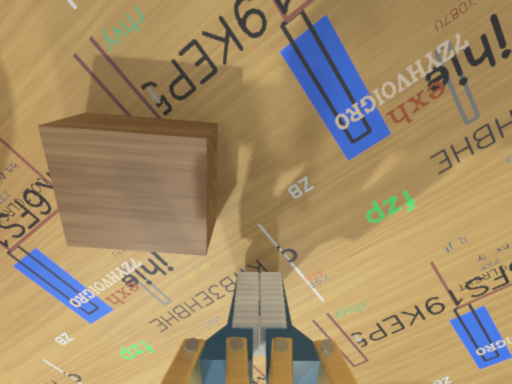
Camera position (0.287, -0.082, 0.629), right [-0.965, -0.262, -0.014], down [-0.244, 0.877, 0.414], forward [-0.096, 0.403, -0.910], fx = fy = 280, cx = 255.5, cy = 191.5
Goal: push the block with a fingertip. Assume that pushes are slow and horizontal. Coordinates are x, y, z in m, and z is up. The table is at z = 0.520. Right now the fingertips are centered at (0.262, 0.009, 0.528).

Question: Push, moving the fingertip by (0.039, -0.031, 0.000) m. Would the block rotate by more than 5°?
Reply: Yes
